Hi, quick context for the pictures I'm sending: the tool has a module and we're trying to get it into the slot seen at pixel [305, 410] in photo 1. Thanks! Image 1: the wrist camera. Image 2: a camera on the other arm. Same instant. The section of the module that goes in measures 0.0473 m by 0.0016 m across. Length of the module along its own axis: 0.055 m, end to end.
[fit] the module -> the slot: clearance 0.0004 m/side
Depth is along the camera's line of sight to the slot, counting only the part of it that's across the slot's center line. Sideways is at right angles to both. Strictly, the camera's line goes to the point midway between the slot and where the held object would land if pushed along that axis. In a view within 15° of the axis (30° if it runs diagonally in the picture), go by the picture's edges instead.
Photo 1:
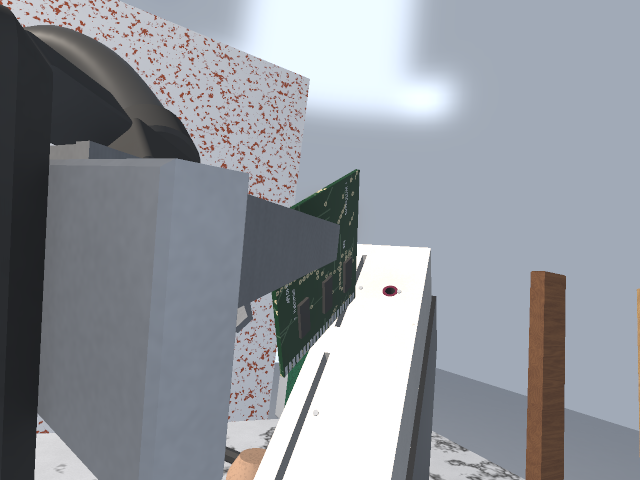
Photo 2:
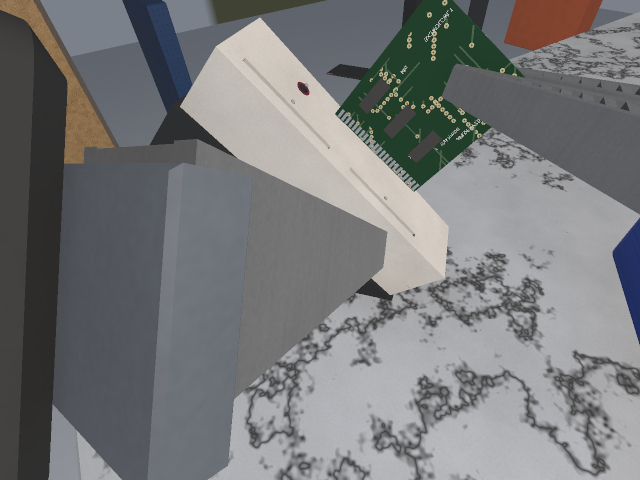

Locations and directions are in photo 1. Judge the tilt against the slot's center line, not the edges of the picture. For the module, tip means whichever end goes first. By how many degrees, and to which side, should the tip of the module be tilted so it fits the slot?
11° to the right

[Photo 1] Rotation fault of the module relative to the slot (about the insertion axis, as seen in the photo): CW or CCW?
CW

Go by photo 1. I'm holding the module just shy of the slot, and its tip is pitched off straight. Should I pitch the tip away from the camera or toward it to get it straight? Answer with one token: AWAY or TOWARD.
AWAY

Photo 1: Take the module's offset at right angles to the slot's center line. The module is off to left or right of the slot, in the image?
Right

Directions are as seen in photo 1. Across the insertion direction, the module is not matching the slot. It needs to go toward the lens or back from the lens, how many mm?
Toward the lens, 17.8 mm.

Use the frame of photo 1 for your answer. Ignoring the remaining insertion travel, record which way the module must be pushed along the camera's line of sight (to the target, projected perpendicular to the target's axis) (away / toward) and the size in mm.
Toward, 17.8 mm

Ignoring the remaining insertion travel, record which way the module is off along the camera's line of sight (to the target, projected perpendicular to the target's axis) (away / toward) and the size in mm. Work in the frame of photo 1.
Away, 17.8 mm
